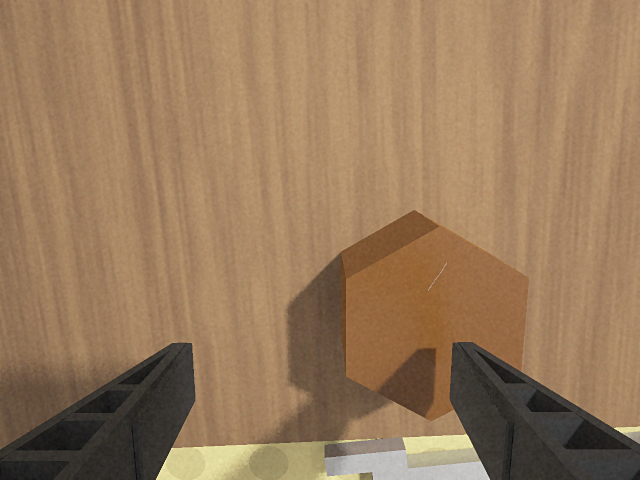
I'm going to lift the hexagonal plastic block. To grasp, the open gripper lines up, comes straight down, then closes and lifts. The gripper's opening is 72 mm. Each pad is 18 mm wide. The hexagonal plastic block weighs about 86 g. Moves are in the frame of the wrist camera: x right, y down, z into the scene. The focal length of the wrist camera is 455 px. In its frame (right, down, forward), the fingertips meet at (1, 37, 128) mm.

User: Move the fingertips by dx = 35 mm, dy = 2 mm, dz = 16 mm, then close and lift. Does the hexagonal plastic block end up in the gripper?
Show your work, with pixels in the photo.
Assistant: Open fingertips: (318, 362) and (545, 361)
Their height above the table: 34 mm
Way in: clear.
The fingers overlap it by 3 mm from their tips.
Width at the pads: 53 mm
Once gripped, the pads press on it head-on.
Weight: about 86 g
Center of mass: (422, 307), 13 mm horizontally from the middle of where it's gripped
The pads can hold that.
Answer: Yes.

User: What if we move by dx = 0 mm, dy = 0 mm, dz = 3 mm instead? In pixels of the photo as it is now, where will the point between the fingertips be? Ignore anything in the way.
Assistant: (322, 368)

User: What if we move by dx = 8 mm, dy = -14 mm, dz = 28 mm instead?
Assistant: (344, 307)

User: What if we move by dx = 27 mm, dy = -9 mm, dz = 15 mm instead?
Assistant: (406, 327)
